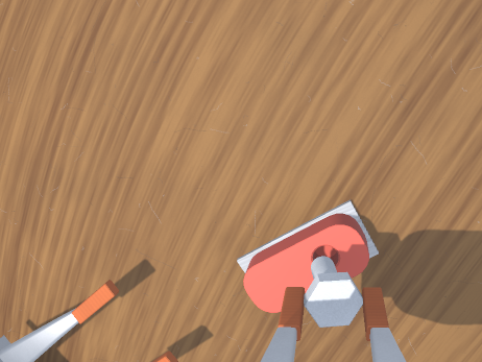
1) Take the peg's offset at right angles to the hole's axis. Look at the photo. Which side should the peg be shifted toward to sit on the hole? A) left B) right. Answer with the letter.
B
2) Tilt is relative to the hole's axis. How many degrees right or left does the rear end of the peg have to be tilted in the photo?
10° left.
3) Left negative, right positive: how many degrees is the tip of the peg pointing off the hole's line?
-10°
